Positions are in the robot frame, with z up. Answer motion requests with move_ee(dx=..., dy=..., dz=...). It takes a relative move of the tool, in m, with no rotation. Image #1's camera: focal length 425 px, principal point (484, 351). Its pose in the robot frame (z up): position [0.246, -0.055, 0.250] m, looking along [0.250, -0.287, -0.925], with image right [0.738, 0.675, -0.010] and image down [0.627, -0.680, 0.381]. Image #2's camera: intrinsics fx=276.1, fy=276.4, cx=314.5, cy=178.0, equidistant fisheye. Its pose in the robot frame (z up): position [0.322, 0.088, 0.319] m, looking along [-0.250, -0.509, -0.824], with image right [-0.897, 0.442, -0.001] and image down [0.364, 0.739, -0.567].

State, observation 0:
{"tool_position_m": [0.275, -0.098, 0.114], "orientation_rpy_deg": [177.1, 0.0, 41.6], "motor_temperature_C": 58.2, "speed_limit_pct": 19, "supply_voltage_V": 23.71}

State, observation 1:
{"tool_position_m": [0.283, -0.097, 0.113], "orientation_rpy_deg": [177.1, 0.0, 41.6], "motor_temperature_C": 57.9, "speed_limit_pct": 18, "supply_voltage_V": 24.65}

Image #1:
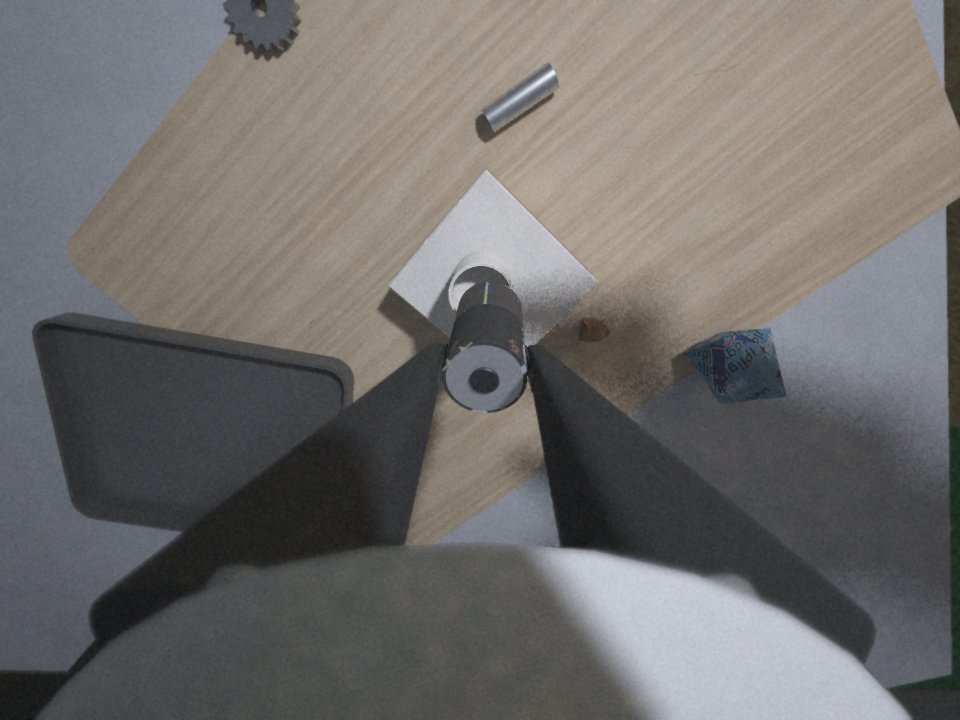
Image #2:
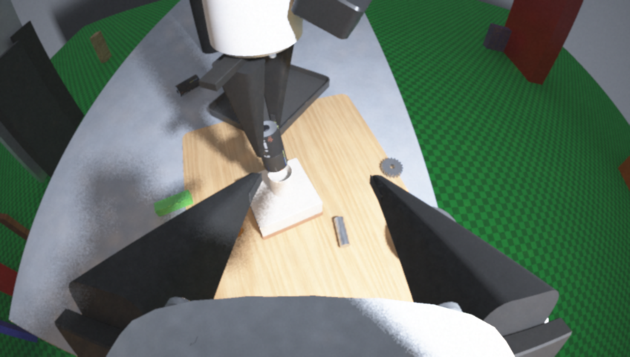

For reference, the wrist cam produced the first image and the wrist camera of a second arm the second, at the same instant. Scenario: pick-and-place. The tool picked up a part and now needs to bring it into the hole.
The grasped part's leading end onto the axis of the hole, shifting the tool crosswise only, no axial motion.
move_ee(dx=-0.004, dy=-0.002, dz=0.000)

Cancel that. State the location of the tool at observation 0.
[0.275, -0.098, 0.114]

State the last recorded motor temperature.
57.9 C
